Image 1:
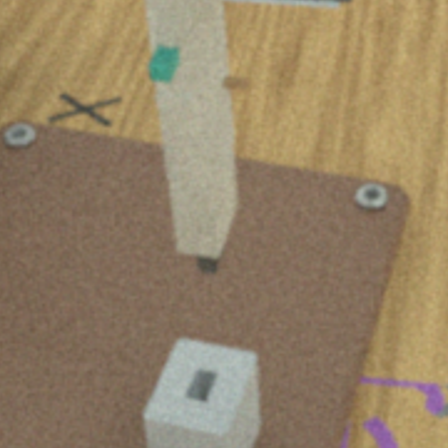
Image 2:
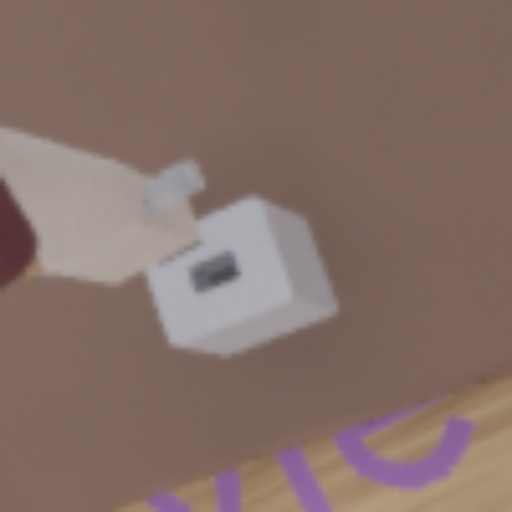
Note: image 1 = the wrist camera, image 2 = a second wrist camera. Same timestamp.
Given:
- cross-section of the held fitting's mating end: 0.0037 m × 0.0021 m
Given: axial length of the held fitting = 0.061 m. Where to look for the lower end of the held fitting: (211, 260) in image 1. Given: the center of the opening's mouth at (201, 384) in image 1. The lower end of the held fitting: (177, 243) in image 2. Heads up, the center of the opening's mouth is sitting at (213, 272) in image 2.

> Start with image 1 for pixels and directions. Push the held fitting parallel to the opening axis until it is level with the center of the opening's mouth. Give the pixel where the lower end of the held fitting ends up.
(219, 363)

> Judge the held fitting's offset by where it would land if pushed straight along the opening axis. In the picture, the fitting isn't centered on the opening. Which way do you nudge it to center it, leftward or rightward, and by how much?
Leftward, 2.2 mm

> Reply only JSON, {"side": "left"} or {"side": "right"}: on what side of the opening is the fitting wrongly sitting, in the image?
{"side": "right"}

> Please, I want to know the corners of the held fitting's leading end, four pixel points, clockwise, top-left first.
(207, 246), (225, 249), (216, 275), (197, 272)

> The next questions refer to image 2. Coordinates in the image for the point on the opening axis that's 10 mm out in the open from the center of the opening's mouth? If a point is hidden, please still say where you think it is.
(168, 258)

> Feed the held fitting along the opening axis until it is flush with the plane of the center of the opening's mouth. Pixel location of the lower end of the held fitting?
(252, 267)

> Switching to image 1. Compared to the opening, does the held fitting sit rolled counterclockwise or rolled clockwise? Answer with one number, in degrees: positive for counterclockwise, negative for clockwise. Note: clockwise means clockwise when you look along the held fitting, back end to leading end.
3.3

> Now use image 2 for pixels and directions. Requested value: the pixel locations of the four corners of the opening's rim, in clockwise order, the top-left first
(186, 268), (231, 249), (241, 276), (196, 295)

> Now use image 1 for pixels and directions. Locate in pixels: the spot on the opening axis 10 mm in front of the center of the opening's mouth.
(196, 323)

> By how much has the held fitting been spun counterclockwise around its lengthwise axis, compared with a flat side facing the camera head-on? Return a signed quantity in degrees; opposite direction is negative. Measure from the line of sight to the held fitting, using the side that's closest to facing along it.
-20.4

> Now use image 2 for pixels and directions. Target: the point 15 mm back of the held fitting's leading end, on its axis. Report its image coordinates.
(85, 221)

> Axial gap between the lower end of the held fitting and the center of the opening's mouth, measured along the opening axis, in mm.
16.6 mm

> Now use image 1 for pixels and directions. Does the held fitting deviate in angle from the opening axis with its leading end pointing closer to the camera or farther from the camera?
Farther

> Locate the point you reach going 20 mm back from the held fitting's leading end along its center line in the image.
(197, 124)

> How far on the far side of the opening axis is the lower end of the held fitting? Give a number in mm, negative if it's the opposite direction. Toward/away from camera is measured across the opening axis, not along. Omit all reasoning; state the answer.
2.6

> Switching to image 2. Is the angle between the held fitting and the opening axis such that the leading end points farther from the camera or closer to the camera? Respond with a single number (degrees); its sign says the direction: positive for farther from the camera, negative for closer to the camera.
-2.3

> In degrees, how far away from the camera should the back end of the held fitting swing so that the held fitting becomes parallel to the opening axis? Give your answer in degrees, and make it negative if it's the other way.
-2.3
